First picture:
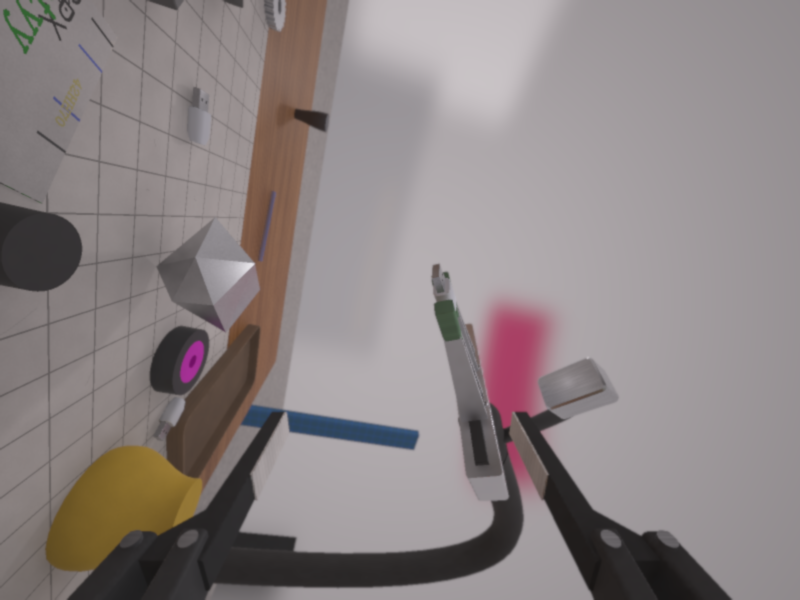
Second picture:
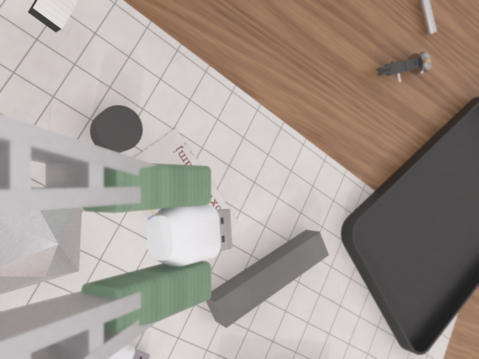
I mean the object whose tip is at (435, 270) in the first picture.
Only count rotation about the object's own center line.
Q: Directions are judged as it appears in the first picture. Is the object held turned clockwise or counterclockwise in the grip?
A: Clockwise
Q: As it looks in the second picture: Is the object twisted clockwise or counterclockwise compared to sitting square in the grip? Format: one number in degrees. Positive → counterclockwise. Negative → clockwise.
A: 5
